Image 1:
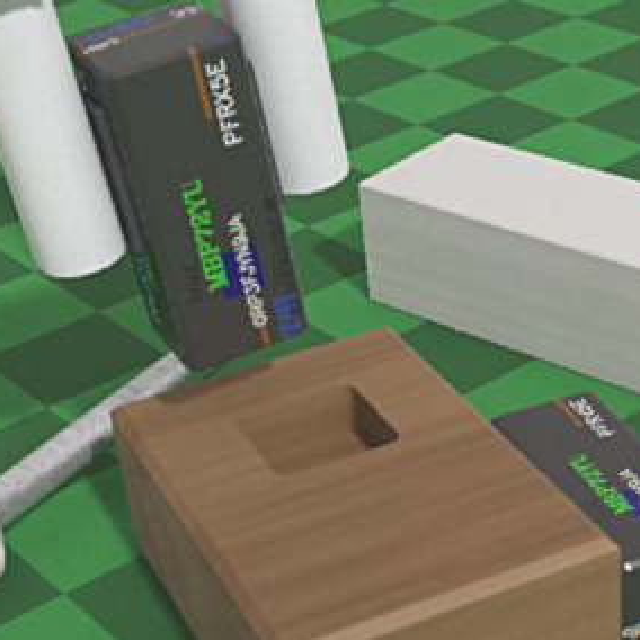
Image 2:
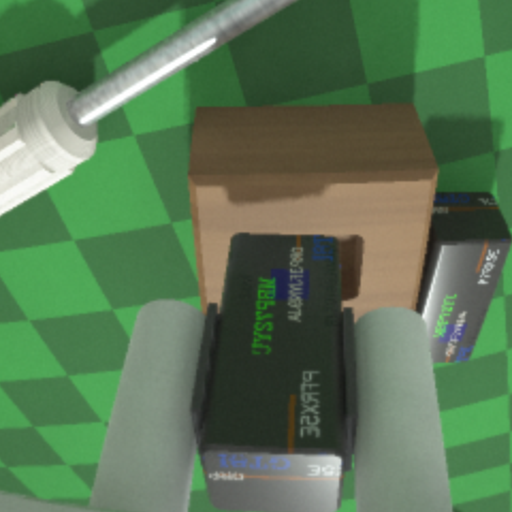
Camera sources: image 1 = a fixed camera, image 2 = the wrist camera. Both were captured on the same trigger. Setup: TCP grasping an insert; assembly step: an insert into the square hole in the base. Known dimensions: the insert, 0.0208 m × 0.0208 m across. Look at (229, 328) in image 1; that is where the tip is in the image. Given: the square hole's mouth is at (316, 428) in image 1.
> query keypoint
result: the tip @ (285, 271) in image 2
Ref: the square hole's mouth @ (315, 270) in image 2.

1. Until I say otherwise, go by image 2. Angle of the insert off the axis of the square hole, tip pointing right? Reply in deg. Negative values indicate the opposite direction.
5
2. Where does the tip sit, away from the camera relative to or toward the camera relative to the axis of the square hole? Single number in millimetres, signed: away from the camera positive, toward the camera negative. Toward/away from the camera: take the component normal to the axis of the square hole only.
-14.5
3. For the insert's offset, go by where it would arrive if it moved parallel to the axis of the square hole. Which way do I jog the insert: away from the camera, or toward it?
away
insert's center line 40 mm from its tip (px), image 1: (165, 89)
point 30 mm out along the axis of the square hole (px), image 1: (293, 257)
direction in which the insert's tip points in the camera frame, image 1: [0.16, 0.79, 0.60]
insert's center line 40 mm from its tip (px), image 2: (275, 442)
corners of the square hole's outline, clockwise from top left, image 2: (267, 237), (365, 234), (358, 299), (269, 303)
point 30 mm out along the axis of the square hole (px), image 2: (328, 375)
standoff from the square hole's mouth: 14.0 mm
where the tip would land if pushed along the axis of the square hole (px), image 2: (282, 225)
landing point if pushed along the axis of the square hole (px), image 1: (241, 403)
